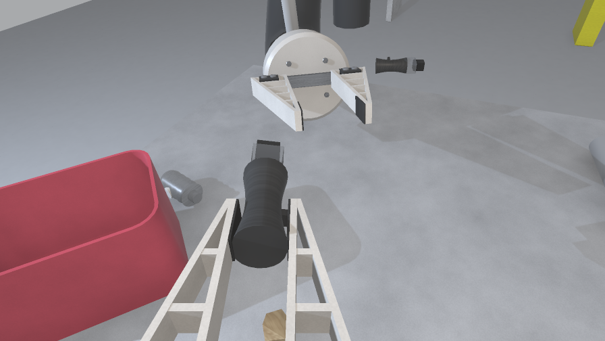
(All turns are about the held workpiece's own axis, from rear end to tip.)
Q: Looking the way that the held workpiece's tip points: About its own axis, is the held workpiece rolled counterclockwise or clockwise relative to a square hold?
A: Clockwise
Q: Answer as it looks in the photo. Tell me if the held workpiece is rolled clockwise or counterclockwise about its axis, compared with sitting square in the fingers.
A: Clockwise
